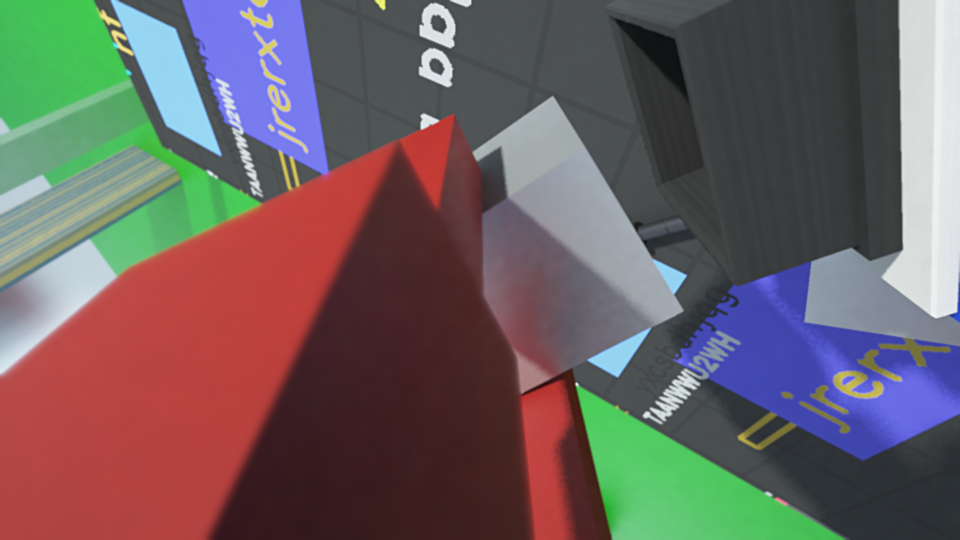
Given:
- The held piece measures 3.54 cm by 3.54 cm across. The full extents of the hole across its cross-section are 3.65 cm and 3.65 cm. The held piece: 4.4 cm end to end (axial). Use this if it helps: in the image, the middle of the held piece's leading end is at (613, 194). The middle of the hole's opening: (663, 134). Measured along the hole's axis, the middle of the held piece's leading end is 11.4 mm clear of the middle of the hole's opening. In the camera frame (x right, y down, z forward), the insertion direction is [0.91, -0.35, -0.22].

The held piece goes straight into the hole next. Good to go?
No. Swing the held piece's back end 10 deg up in the image and 4 deg towards the camera, pivoting on its leading end. Shift the held piece 7 mm up in the image and 3 mm towards the camera. Then guide it straight in.
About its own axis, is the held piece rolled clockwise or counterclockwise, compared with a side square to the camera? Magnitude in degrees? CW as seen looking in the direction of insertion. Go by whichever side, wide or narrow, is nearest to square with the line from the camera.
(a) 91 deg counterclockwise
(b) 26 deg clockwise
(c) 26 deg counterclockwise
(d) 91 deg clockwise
b
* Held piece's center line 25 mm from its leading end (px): (503, 261)
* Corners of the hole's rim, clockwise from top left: (610, 20), (674, 44), (725, 267), (657, 185)
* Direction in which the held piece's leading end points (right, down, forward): [0.82, -0.50, -0.30]
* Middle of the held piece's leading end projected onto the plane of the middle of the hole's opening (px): (673, 170)
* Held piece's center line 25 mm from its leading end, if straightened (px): (492, 243)
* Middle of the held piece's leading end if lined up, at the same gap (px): (601, 160)
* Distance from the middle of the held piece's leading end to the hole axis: 7 mm
